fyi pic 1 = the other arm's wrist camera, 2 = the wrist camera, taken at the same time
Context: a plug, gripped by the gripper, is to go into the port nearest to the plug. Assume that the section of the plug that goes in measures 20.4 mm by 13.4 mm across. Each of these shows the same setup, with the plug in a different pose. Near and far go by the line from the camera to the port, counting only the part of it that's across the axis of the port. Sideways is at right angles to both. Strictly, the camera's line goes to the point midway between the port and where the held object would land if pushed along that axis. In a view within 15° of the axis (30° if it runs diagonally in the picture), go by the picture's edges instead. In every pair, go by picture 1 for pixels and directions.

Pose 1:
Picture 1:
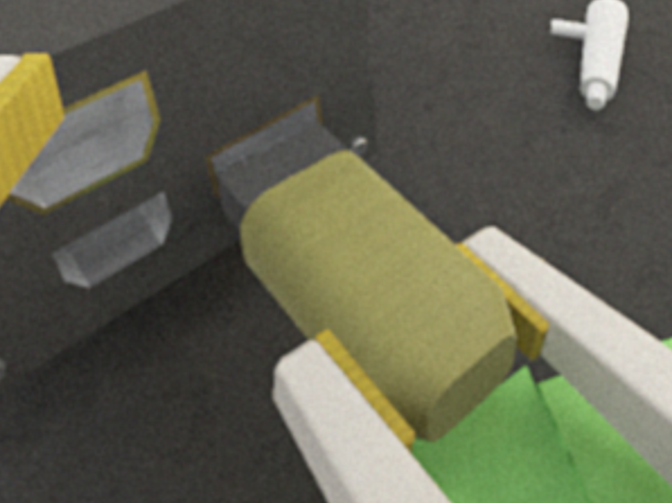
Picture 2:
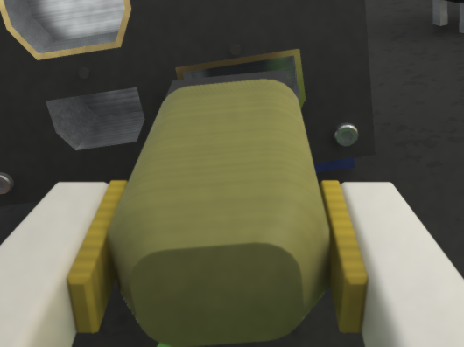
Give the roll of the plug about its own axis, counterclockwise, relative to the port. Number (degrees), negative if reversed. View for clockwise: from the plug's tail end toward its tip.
-3.3

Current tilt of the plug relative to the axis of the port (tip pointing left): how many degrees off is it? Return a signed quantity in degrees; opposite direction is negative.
0.0

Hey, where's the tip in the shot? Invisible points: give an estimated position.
[272, 174]

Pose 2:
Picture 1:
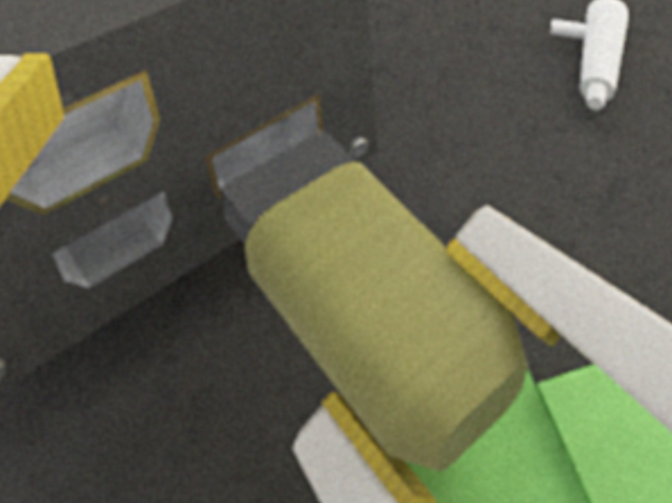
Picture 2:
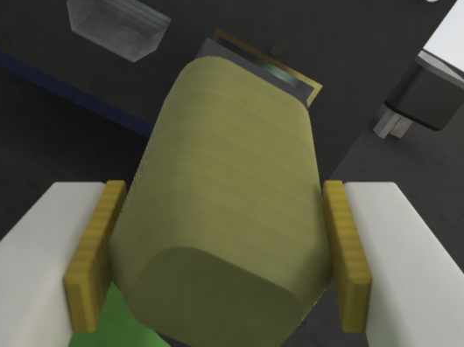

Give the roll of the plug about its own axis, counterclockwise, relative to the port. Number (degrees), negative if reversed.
-1.3

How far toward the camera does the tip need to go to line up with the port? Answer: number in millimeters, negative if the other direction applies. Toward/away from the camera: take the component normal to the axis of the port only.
-2

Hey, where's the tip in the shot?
[276, 182]

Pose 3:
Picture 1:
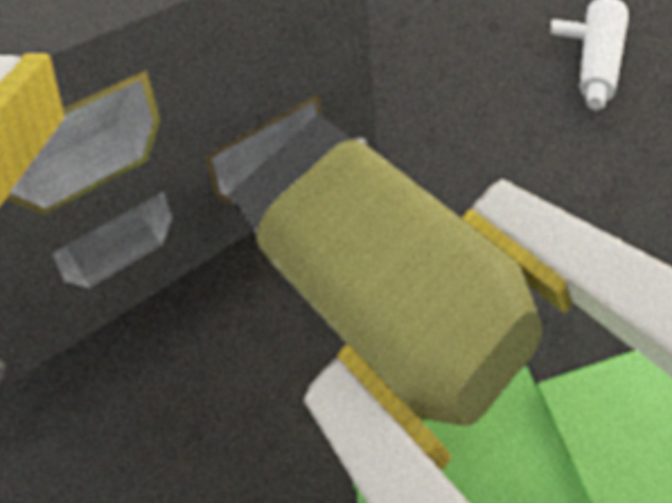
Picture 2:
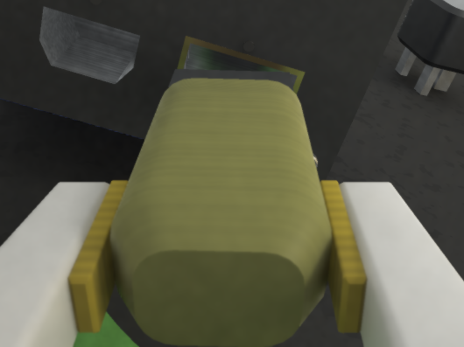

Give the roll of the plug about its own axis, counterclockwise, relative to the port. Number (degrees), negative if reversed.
15.5

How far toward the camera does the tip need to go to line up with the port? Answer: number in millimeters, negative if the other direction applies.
0

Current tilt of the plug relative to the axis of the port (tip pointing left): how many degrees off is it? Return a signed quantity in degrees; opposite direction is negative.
2.5

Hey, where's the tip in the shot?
[287, 173]
